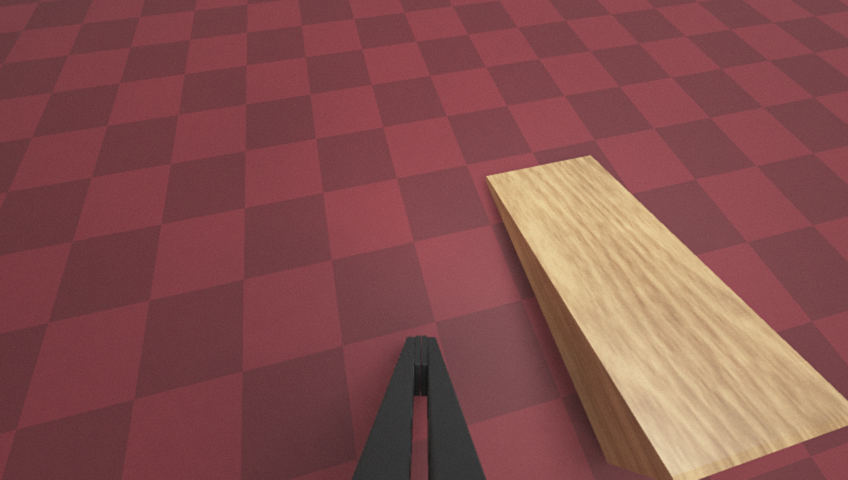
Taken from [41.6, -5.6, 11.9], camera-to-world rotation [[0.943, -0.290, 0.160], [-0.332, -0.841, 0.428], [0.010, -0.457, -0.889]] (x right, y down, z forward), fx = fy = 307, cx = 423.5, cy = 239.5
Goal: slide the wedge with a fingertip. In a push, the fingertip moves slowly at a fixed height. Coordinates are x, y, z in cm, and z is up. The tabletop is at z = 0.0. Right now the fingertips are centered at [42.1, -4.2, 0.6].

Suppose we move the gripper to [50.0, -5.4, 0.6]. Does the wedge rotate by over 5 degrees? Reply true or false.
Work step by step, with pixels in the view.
The push goes from [421, 349] to [630, 309].
In the view, it goes mostly right.
The center of mass is at [631, 306]. Projected to the push's height, it's at [623, 310].
The push's line passes through the center of mass.
Pushing right, through the center of mass, slides it with almost no turn.
Answer: false

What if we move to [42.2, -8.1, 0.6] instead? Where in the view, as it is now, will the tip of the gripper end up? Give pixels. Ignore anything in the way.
[465, 477]

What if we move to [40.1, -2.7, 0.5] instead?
[353, 327]
